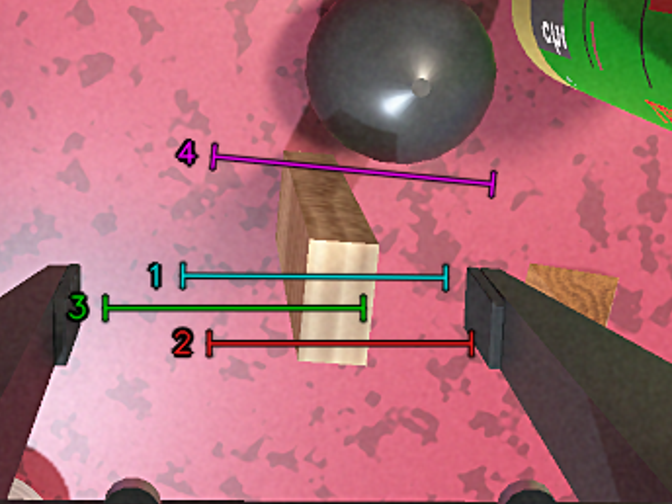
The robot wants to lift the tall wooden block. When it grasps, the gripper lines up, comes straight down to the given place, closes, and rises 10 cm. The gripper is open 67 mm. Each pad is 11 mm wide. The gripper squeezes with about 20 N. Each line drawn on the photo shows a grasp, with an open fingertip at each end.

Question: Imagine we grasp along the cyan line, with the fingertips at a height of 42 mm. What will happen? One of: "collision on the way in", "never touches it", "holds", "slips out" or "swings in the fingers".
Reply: holds
